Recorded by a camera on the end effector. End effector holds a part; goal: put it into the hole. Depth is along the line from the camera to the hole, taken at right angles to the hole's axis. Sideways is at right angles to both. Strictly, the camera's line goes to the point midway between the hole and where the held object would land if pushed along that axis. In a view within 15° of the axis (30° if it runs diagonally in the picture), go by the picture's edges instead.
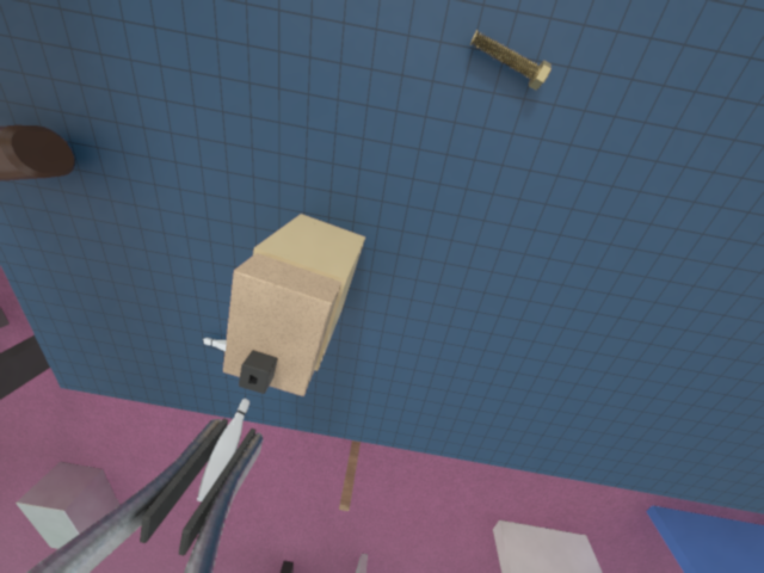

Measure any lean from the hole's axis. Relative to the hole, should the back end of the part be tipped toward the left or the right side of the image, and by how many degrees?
Toward the left side, 8 degrees
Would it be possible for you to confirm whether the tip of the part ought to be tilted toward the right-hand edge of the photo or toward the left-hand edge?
It ought to be tilted toward the right-hand edge.
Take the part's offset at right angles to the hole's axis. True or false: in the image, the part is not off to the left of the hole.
True
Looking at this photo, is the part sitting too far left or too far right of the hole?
It's sitting too far right.
